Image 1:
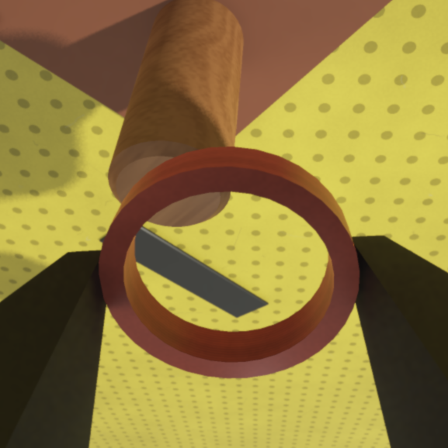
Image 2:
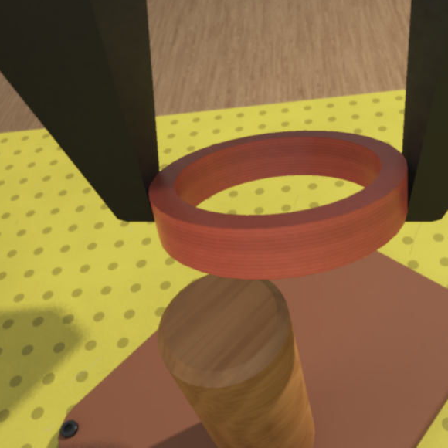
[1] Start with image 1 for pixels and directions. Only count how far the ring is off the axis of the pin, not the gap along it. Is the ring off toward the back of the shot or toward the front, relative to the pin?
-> Toward the front

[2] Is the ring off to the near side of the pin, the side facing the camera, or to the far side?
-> near

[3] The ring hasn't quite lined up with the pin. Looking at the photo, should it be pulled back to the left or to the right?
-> It should be pulled back to the left.

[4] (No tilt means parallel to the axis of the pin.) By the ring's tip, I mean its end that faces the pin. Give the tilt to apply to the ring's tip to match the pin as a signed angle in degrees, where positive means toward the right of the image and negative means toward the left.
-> -2°

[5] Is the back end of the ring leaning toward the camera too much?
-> Yes

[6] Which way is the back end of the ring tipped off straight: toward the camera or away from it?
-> The back end is tipped toward the camera.
